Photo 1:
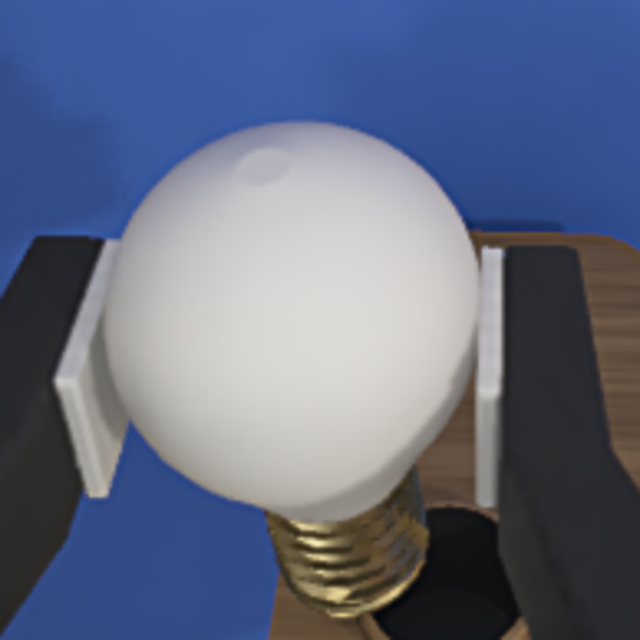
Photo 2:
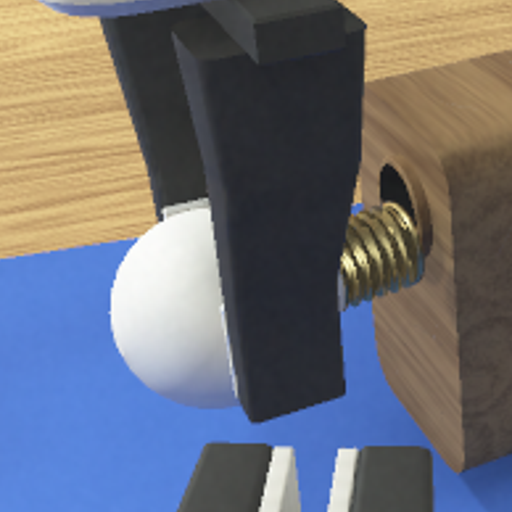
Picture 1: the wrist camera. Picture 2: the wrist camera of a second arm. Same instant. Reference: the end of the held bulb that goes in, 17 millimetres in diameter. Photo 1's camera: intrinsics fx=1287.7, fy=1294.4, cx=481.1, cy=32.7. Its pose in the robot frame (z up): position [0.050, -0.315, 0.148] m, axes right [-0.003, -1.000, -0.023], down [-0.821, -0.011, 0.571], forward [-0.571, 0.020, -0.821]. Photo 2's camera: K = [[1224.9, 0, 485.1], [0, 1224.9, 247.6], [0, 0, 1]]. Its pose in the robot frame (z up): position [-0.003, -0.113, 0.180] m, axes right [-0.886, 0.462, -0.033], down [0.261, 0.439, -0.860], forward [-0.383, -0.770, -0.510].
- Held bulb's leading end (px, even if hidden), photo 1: (354, 549)
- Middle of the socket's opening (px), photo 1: (446, 578)
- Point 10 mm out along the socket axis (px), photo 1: (446, 524)
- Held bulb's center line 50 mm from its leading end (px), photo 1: (274, 213)
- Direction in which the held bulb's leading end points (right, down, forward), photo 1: [0.09, 0.82, 0.56]
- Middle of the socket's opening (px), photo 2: (397, 210)
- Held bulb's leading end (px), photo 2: (404, 242)
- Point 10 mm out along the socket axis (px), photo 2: (350, 222)
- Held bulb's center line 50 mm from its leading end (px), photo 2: (149, 331)
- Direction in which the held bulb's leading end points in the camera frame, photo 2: [0.84, -0.30, 0.44]
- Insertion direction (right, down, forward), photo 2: [0.89, -0.26, 0.38]
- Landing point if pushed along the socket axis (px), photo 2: (420, 238)
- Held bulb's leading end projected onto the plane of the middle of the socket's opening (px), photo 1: (356, 566)
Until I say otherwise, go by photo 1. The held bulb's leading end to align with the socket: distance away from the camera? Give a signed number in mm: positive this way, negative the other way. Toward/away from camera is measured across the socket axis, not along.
-2.4
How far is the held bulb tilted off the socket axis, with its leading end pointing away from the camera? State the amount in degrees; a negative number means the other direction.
-1
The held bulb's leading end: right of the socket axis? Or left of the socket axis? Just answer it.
Left
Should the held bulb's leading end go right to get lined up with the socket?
Yes
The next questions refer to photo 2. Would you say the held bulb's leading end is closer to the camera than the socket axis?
Yes
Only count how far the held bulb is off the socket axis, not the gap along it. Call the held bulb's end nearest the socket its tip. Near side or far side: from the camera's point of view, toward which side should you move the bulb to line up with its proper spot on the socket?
Far side
